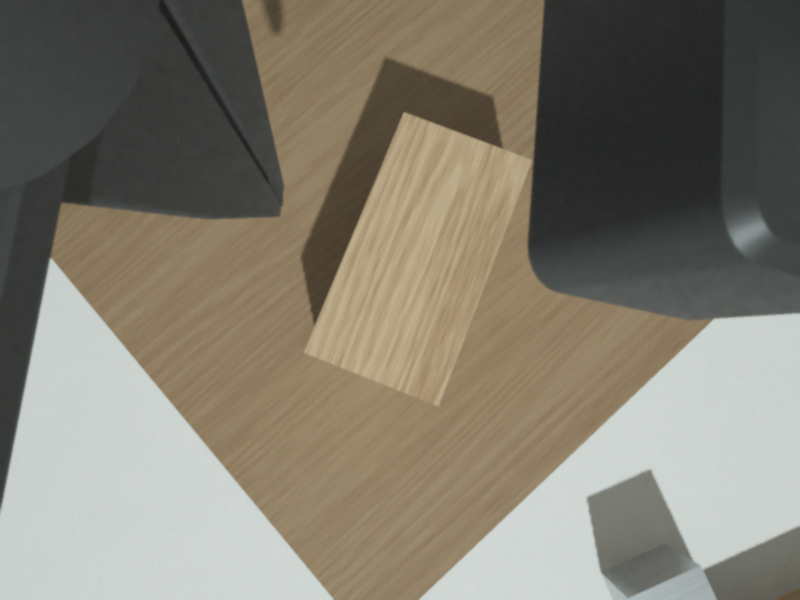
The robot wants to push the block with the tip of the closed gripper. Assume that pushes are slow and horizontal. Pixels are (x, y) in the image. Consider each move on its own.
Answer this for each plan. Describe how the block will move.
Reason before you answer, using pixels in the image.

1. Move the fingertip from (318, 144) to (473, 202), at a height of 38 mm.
Center of mass: (419, 265)
Looking along the push, its line passes 28 mm left of the center of mass.
Pushing on the left turns it clockwise.
Answer: It slides, and turns clockwise by about 35° (seen from above).

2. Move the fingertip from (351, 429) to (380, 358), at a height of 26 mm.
Center of mass: (419, 265)
Looking along the push, its line passes 1 mm left of the center of mass.
That leaves almost no lever to turn it.
Answer: It slides along with almost no turn.

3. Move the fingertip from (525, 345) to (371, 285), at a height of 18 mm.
Center of mass: (419, 265)
Looking along the push, its line passes 15 mm left of the center of mass.
Pushing on the left turns it clockwise.
Answer: It slides, and turns clockwise by about 25° (seen from above).
